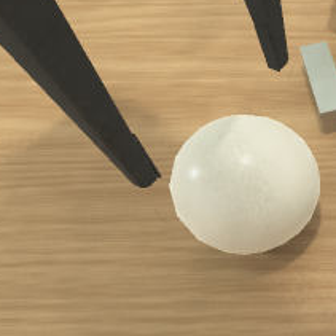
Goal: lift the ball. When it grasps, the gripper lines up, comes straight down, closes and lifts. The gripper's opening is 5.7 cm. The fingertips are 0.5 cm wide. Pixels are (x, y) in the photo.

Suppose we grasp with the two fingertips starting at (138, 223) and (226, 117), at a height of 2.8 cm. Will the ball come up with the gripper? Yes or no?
No
